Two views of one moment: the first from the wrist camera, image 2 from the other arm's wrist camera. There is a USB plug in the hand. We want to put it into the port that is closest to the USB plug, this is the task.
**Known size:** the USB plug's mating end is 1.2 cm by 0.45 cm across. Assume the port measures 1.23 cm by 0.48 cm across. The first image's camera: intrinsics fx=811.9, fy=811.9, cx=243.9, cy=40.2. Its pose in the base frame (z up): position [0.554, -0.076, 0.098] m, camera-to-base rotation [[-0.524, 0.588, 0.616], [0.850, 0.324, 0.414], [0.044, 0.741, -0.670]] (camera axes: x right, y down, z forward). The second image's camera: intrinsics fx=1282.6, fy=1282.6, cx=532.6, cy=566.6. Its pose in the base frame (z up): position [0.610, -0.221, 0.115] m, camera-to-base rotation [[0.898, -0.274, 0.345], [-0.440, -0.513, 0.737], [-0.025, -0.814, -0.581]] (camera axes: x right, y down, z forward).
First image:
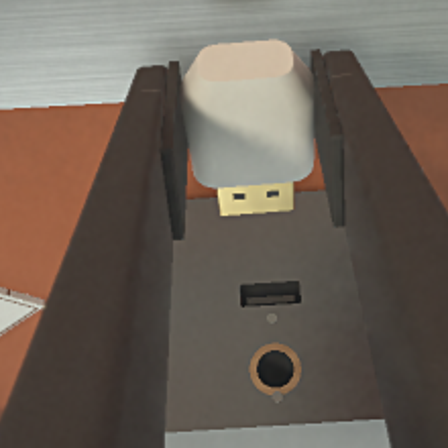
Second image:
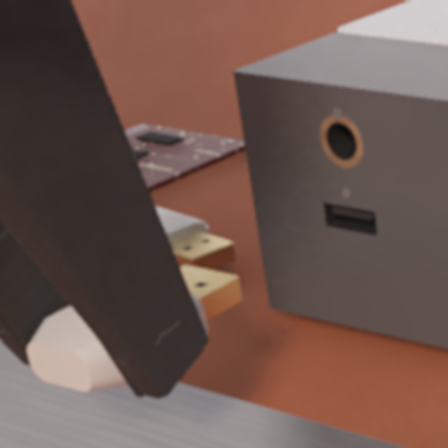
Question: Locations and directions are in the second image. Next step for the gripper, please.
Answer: Move the USB plug 1.8 mm down in the image and 2.4 mm farther from the camera. Then push it straight in.
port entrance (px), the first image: (270, 293)
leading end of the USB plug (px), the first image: (256, 201)
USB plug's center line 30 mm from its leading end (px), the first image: (247, 86)
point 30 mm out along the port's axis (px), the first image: (265, 219)
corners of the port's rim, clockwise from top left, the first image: (239, 284), (299, 280), (301, 303), (240, 307)
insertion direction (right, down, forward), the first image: [0.05, 0.67, 0.74]
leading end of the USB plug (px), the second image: (214, 282)
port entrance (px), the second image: (350, 219)
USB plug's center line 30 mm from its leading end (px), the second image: (85, 352)
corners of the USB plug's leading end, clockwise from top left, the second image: (184, 264), (239, 275), (243, 300), (190, 289)
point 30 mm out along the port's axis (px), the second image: (251, 274)
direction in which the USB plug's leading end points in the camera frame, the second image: [0.49, -0.52, 0.70]
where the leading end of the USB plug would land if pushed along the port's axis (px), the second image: (353, 206)
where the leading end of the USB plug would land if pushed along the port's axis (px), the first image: (265, 307)
